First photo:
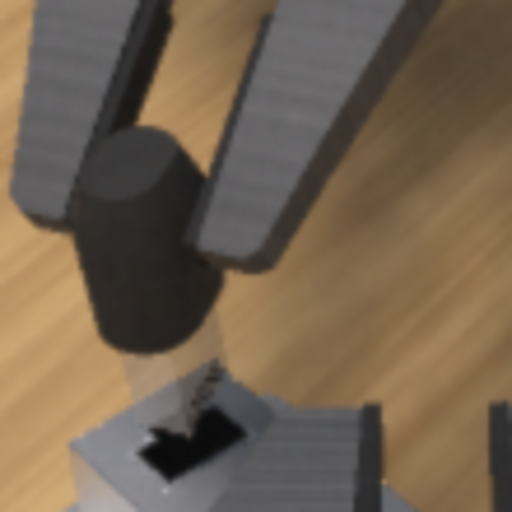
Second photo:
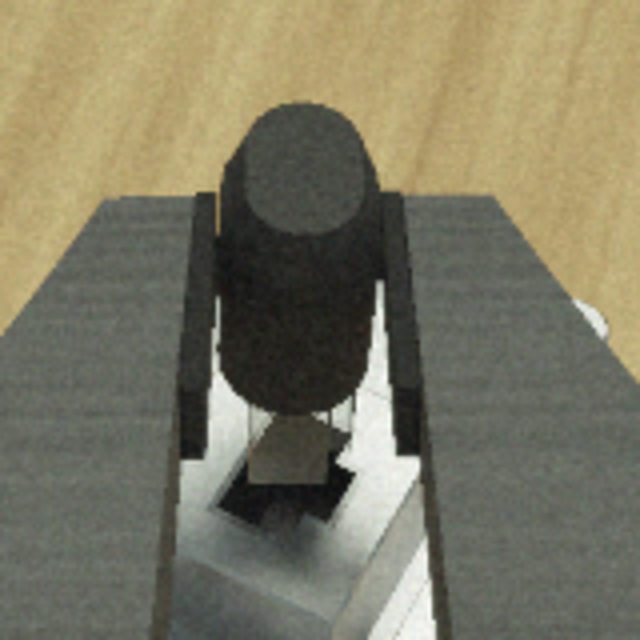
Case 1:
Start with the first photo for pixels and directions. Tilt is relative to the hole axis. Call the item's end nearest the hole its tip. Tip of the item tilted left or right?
Right
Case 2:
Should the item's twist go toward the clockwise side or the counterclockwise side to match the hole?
clockwise
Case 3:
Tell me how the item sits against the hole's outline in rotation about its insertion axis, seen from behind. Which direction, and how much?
Counterclockwise, 29 degrees
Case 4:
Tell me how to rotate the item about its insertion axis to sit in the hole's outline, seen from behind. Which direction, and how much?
Clockwise, 29 degrees
